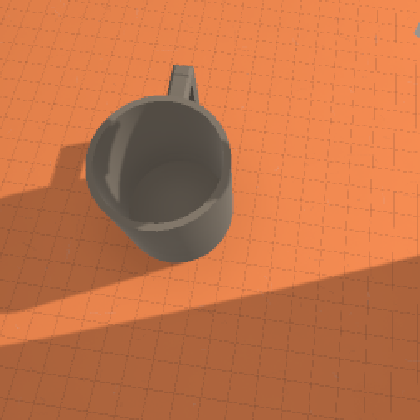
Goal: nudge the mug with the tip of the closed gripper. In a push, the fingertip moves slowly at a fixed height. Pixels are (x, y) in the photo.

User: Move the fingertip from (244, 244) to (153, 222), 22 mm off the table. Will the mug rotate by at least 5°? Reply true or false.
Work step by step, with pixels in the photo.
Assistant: In the photo, it goes mostly left.
The center of mass is at (173, 180). Projected to the push's height, it's at (177, 189).
The push's line passes below the center of mass.
Pushing left, below the center of mass, turns it clockwise.
Answer: true
